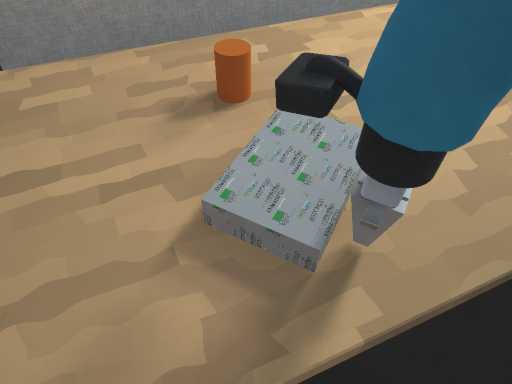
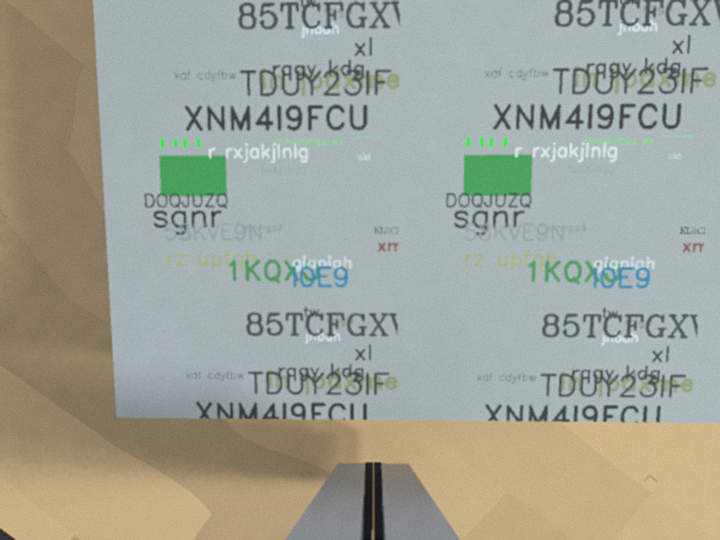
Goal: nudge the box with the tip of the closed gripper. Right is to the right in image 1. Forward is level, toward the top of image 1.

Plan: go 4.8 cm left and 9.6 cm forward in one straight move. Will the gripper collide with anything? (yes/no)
yes
